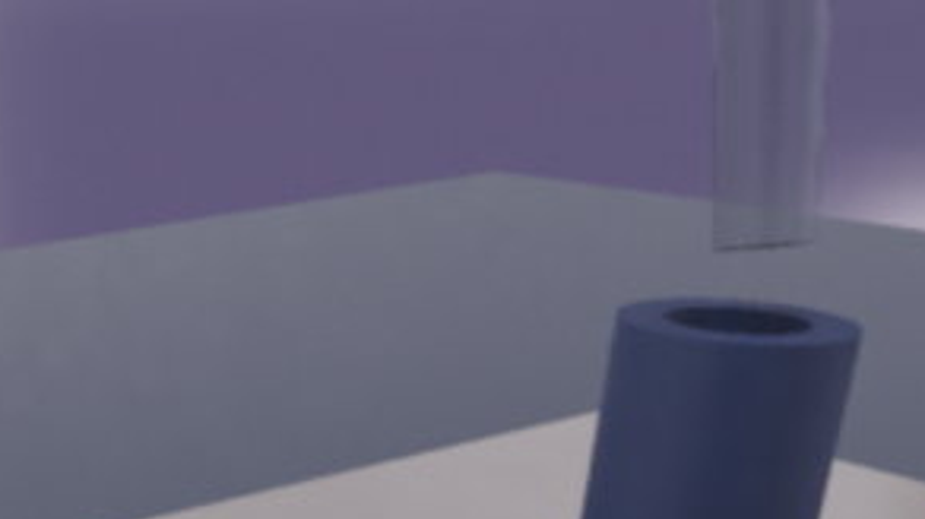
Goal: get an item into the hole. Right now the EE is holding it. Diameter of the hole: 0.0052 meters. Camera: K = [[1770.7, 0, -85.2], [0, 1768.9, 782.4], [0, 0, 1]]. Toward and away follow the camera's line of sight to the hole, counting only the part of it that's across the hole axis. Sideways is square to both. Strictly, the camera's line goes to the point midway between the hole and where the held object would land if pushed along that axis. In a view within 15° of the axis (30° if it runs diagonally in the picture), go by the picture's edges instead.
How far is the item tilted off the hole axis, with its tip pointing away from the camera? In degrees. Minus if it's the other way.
-6

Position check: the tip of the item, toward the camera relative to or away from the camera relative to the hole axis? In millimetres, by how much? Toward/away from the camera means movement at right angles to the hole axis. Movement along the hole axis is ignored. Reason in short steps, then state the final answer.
Tip at (763, 246), hole at (737, 320)
Gap along the axis ≈ 2.6 mm
Pushed straight in, it lands at (748, 317)
Its miss has a component of 4.0 px away from the camera
Scale that way ≈ 5.1 px/mm
Offset = 4.0 / 5.1 = 0.8 mm
Answer: Away, 0.8 mm

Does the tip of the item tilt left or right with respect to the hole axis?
Right

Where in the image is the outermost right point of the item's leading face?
(815, 242)

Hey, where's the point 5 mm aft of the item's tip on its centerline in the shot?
(769, 102)

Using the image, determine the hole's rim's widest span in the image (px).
151 px

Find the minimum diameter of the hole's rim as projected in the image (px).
26 px

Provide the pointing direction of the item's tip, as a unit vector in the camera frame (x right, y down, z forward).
[0.10, 0.95, 0.29]

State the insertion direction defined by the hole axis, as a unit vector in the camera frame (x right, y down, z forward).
[0.00, 0.90, 0.44]

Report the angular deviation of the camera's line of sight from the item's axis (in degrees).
87 degrees
